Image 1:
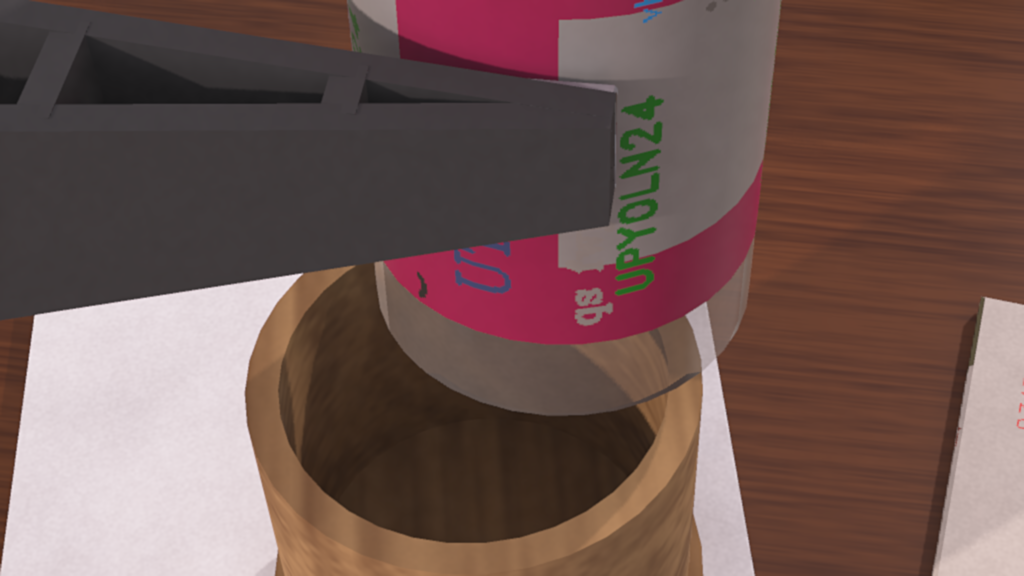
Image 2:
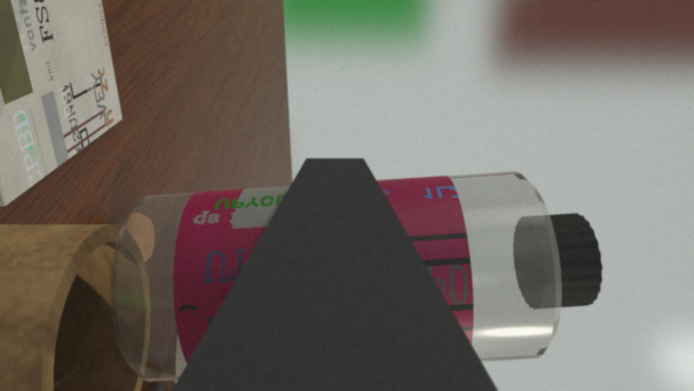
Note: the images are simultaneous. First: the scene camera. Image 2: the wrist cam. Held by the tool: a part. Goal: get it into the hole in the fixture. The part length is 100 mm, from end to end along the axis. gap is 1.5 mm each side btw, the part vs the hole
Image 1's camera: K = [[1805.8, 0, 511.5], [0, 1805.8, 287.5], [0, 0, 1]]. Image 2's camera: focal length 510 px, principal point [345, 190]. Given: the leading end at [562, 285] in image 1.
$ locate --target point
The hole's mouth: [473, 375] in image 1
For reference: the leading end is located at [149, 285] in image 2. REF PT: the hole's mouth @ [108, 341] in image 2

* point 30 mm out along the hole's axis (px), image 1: [459, 199]
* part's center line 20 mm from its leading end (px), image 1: [562, 154]
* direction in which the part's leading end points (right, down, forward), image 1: [0.02, 0.69, 0.72]
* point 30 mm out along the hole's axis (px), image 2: [241, 340]
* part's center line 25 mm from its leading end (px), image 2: [256, 279]
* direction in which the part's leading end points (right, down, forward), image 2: [-1.00, 0.07, 0.02]
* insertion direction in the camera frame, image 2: [-1.00, 0.00, -0.02]
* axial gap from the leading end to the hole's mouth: 0.0080 m
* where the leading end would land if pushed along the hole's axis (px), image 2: [115, 285]
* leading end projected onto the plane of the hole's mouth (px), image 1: [563, 328]

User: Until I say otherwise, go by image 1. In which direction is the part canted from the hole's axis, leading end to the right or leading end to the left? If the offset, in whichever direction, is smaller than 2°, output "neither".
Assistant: neither

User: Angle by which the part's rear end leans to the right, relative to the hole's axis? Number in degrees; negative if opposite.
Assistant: +1

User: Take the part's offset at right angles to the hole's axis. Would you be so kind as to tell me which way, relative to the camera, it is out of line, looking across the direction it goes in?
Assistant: Away from the camera

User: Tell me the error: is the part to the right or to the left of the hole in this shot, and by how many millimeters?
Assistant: To the right, 10.7 millimeters

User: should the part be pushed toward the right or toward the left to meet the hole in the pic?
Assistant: toward the left

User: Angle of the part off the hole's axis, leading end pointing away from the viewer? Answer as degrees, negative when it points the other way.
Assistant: -4

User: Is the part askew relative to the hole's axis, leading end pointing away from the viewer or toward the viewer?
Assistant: toward

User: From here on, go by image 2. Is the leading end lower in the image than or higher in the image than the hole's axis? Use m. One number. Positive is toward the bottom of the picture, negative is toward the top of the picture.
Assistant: -0.0124
